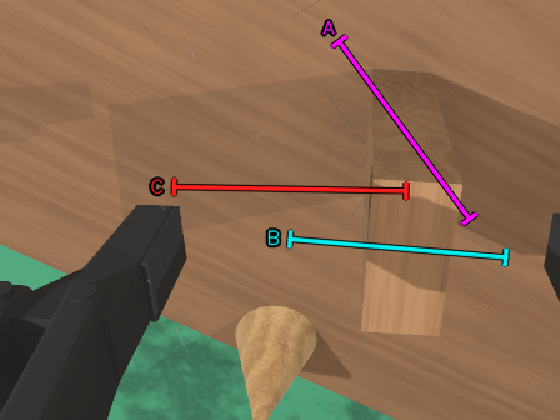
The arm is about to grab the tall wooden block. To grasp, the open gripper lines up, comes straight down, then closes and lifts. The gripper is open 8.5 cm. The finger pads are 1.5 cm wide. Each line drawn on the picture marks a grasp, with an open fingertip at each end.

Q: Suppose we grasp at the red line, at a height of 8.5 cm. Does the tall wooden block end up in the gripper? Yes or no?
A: No
